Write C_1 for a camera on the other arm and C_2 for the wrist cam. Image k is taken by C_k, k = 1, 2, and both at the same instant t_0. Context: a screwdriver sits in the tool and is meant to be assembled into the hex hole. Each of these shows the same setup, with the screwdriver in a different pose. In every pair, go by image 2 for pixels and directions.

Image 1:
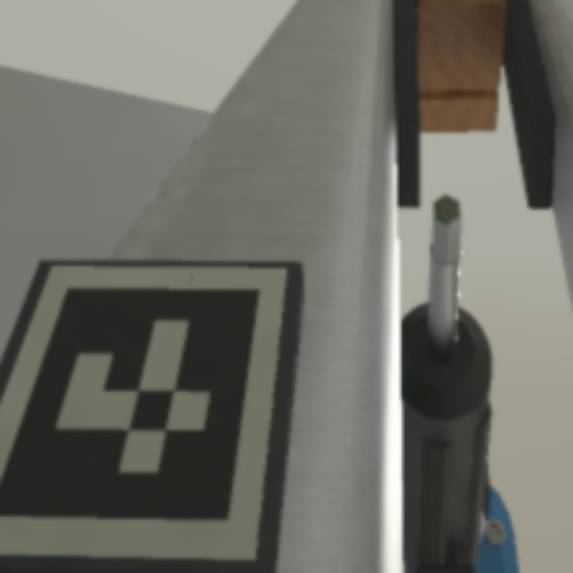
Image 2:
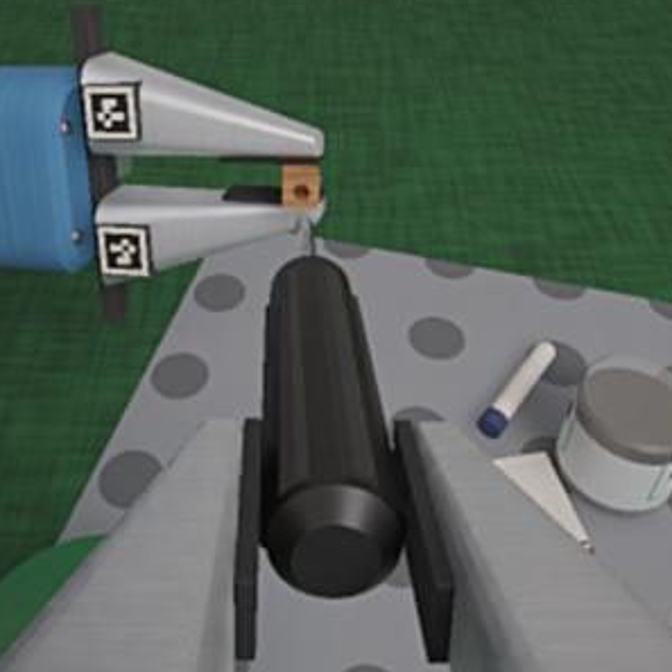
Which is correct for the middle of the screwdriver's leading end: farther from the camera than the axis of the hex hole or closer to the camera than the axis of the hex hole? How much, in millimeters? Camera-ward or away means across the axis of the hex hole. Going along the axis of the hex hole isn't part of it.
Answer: 0.0 mm
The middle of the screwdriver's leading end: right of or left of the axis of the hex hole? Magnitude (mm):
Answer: 0.0 mm
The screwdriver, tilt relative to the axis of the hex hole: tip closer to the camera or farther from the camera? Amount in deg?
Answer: 0°
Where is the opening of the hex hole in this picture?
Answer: [301, 193]
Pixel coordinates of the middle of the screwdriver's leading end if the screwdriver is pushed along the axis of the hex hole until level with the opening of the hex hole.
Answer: [301, 193]
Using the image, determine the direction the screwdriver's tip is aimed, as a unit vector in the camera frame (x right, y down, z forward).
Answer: [0.03, -0.30, 0.95]
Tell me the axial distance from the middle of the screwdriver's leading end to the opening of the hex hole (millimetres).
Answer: 24.8

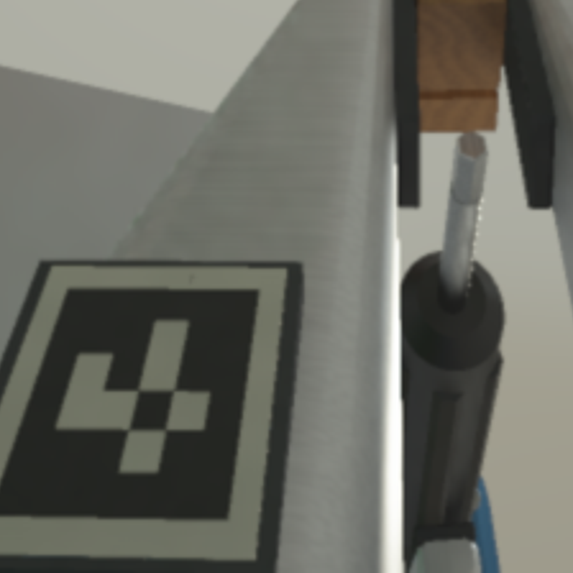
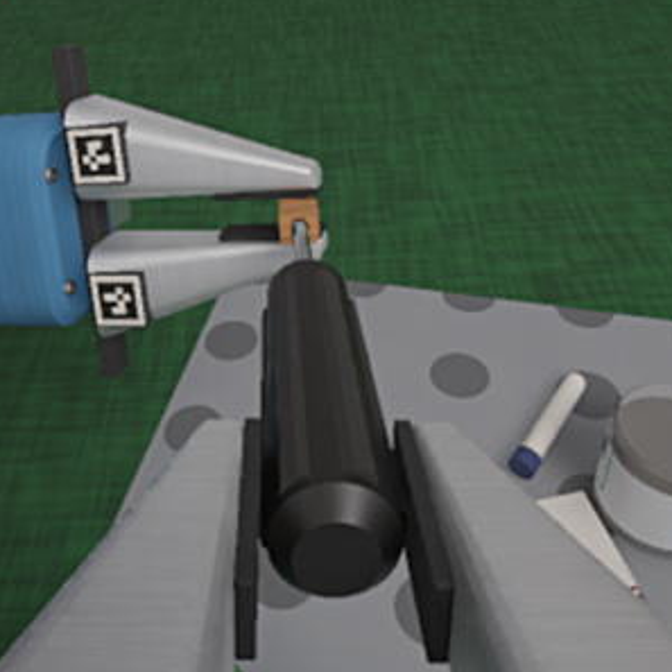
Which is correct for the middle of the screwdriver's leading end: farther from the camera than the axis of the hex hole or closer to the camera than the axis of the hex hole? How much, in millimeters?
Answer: 2.9 mm closer
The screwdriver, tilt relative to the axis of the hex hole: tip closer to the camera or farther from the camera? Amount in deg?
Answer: 2° closer
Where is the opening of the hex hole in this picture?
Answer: [299, 227]
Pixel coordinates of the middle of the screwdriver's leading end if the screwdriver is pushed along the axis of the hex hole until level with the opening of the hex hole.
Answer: [298, 217]
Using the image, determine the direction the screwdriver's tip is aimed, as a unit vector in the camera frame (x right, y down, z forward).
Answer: [0.02, -0.28, 0.96]
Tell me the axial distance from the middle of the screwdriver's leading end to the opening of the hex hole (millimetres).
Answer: 10.5
